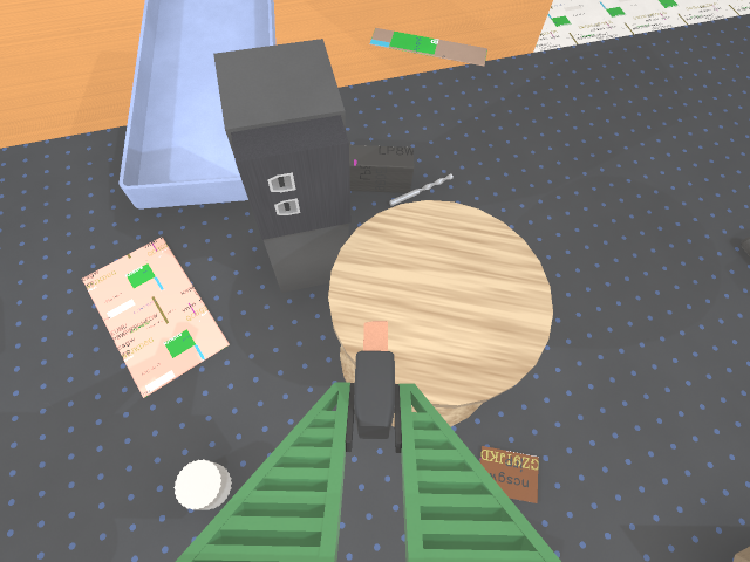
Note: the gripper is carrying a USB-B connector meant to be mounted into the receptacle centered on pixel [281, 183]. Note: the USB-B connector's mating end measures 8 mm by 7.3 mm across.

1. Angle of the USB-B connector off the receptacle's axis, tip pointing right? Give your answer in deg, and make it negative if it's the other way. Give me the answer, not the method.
15
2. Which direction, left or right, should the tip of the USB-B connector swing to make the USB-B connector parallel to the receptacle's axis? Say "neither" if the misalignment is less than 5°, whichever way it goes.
left
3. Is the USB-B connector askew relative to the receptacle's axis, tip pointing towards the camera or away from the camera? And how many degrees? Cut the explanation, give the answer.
away, 11°
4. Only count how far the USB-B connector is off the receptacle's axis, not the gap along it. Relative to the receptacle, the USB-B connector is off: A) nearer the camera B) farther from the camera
A
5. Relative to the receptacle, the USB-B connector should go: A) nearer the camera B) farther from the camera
B
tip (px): (375, 326)
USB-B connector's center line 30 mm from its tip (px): (374, 420)
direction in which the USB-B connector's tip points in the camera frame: [0.02, -0.81, 0.58]
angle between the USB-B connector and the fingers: 25°
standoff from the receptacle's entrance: 71.7 mm
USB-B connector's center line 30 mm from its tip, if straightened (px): (401, 421)
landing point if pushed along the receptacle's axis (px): (329, 155)
